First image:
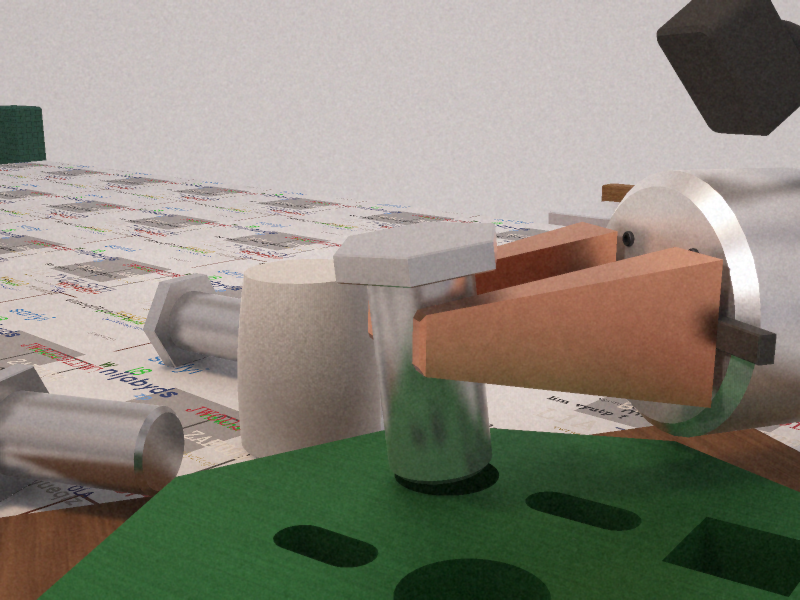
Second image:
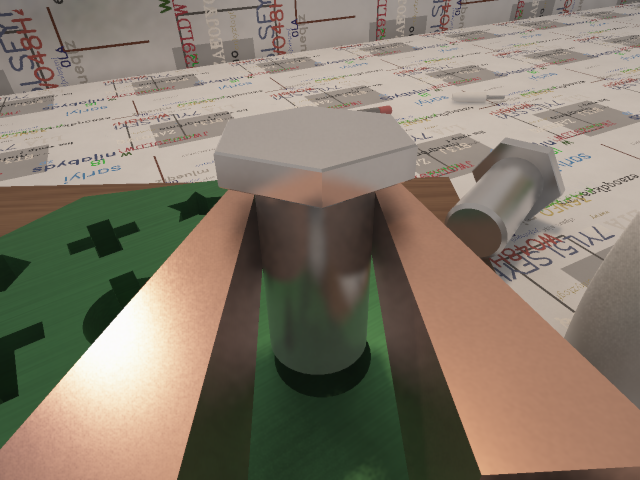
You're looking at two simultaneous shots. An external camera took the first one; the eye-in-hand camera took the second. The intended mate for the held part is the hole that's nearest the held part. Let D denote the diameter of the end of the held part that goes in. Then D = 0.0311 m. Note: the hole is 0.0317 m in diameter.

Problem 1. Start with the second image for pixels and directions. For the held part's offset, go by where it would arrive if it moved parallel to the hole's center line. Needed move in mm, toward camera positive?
2 mm
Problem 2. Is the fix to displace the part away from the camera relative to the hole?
No
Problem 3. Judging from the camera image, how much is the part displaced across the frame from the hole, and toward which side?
1 mm toward the left
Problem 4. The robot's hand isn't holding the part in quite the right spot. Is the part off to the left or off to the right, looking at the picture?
It's off to the left.
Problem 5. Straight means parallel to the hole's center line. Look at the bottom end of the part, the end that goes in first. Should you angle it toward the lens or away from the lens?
away
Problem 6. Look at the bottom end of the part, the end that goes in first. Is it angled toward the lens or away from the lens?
toward
